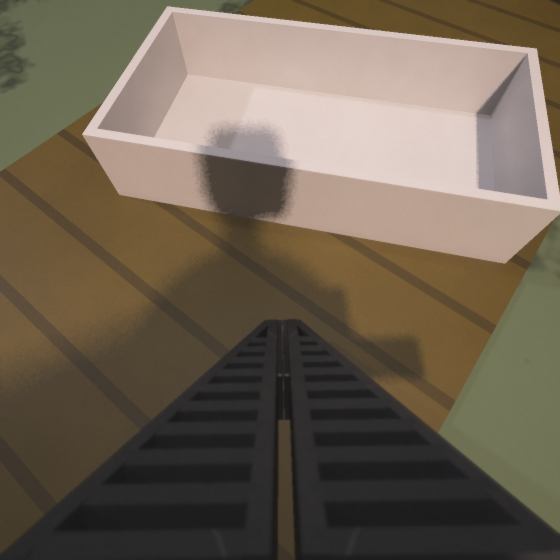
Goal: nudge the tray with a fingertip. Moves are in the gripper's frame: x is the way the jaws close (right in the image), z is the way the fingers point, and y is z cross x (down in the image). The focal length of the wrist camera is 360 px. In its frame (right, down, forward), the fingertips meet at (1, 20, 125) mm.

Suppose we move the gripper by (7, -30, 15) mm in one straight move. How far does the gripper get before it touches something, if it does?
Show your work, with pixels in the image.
Path of the gripper's tip: (282, 337) to (299, 242)
Height above the table: 5 mm to 16 mm
Nothing is in the way.
Answer: All the way
